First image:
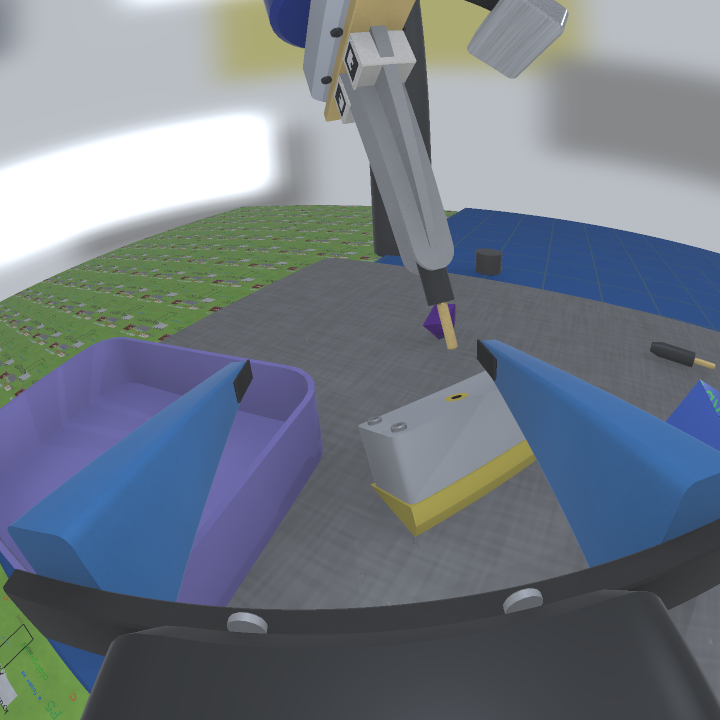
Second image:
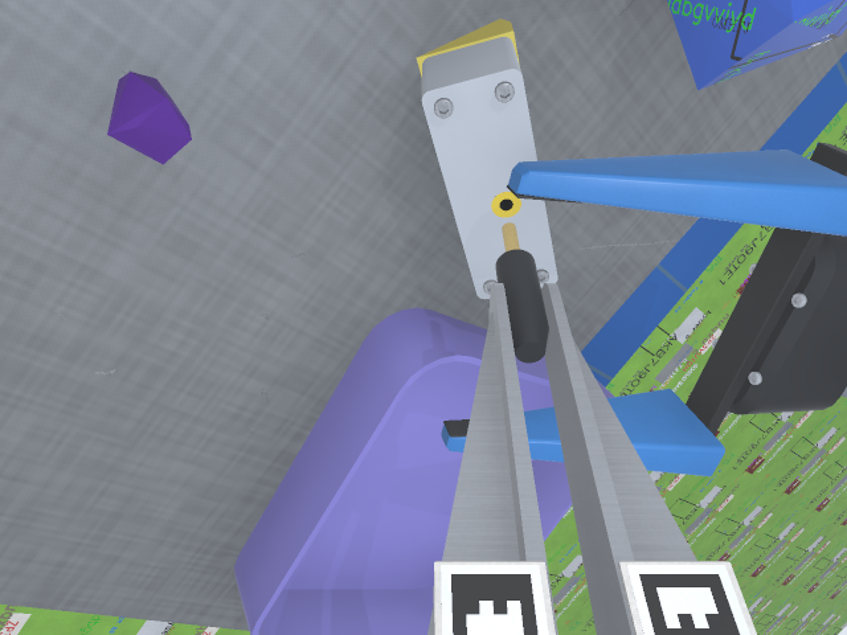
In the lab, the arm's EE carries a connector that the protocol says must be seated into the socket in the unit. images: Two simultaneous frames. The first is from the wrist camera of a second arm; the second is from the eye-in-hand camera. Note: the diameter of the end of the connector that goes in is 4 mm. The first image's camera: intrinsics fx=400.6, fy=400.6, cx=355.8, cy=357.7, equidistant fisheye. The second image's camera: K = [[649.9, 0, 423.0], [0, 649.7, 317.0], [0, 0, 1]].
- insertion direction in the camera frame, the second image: [0.00, -0.67, 0.75]

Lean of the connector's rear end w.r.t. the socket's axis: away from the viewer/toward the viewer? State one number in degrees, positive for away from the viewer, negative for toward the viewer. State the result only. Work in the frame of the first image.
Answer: 0.0
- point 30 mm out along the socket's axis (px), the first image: (437, 320)

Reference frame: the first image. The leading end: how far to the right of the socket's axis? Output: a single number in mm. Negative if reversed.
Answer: 3

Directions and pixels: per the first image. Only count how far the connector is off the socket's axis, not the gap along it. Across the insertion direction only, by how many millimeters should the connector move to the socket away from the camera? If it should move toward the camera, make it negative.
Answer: -3 mm

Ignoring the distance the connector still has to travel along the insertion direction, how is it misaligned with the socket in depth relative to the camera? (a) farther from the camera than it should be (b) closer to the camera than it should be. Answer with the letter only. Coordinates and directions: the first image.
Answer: a
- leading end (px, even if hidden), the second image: (508, 227)
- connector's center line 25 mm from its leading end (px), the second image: (518, 281)
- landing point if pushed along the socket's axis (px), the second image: (503, 194)
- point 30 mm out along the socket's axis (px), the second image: (516, 263)
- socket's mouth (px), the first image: (456, 397)
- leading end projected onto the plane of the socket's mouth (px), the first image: (463, 393)
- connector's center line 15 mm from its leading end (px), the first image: (443, 310)
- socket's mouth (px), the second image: (506, 204)
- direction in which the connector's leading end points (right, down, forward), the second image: [0.00, -0.67, 0.75]
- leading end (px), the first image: (453, 349)
